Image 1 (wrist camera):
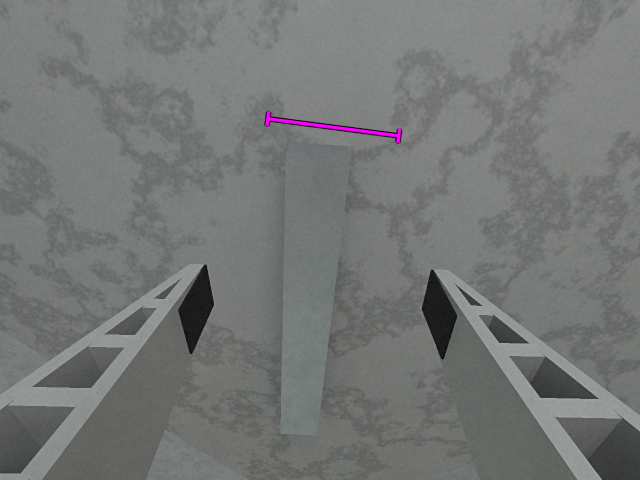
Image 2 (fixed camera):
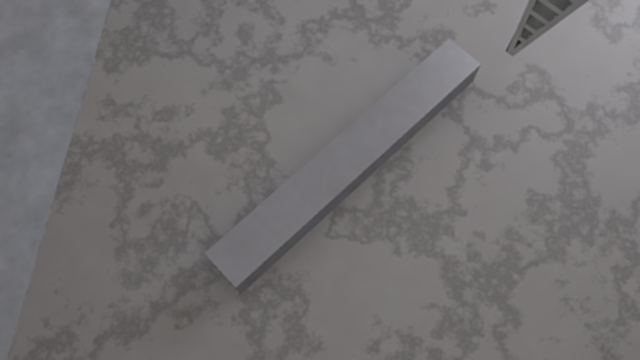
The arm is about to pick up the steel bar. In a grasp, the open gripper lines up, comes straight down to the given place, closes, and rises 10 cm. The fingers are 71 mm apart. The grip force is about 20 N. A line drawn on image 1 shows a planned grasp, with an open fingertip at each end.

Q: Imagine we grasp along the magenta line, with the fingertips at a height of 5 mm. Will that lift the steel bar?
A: No.

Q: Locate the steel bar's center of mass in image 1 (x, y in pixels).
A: (306, 321)
